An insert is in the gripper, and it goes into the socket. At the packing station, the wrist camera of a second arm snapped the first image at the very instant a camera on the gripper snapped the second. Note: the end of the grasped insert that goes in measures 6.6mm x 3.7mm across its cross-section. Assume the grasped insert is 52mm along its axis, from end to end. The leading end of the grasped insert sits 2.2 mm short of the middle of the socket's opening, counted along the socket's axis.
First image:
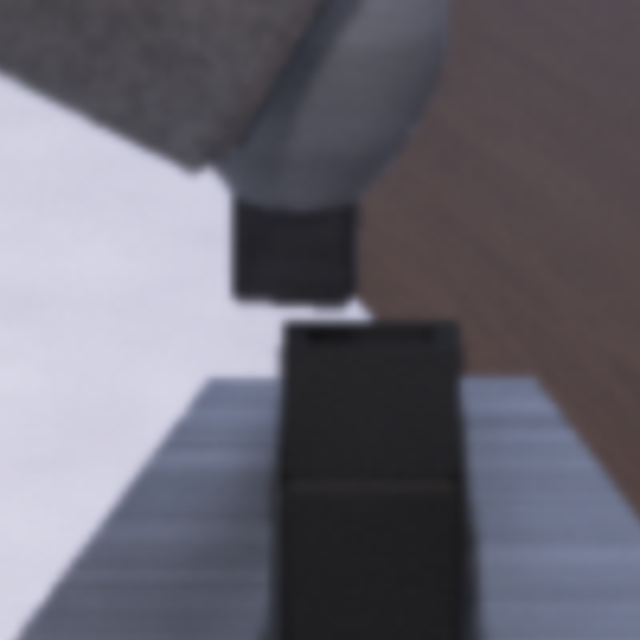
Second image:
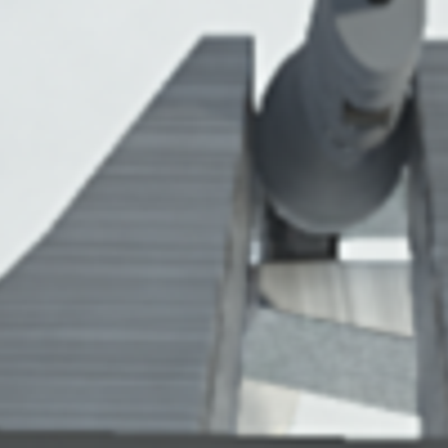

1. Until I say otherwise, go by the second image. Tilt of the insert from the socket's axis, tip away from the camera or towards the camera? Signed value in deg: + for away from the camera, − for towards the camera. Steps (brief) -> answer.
If it were straight, the insert would be seen about 26° from end-on
It's seen about 29° from end-on
Its back end leans 29 - 26 = 3° away from the camera, so its tip points towards the camera
=> -3
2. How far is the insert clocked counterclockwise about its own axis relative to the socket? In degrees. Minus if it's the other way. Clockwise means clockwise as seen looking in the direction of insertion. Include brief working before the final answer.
Across its tip, its midline runs from (286, 219) to (326, 222)
Matched to the socket, that would run from (286, 222) to (326, 220)
So it's rolled about 9° clockwise
=> -9
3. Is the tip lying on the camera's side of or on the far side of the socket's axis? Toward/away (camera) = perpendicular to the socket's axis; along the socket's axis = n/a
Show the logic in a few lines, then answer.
The second image: tip at (306, 221), socket at (298, 190)
The first image: tip at (294, 296), socket at (371, 334)
Let g be the gap along the axis, d the offset away from the second image's camera, and s the offset to the right in the second image
s ≈ 0.8 mm
In the second image it looks -2.7 mm out along the axis: 0.45 g + 0.89 d - 0.01 s = -2.7
In the first image it looks 2.1 mm out along the axis: 0.97 g - 0.04 d - 0.24 s = 2.1
Solving: g = 2.2 mm, d = -4.1 mm
=> camera's side
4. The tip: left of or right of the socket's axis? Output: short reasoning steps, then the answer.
Tip at (306, 221), socket at (298, 190)
Gap along the axis ≈ 2.2 mm
Pushed straight in, it lands at (305, 231)
Its miss has a component of 8.8 px right
Scale that way ≈ 10.91 px/mm
Offset = 8.8 / 10.91 = 0.8 mm
=> right
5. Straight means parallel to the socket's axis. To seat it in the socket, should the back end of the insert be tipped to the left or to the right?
left
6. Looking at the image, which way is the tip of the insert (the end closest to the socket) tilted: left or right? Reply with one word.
left
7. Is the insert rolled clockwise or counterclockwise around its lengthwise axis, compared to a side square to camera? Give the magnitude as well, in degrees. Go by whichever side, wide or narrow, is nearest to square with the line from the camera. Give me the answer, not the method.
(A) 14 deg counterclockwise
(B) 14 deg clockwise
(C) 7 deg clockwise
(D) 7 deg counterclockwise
A
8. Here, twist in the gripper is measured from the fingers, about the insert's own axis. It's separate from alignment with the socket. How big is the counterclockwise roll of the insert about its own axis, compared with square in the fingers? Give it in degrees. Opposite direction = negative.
0
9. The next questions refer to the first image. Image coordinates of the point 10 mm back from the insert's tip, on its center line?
(297, 118)
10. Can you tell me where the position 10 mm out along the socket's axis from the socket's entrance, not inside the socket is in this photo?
(371, 153)
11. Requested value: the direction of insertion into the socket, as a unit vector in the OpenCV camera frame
[0.00, 0.98, 0.21]
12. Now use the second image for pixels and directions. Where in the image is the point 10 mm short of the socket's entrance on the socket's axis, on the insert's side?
(300, 139)
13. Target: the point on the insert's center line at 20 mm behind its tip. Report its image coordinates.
(341, 104)
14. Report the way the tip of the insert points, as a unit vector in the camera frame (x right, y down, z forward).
[-0.14, 0.59, 0.80]
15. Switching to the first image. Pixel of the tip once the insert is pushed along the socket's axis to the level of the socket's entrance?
(294, 334)
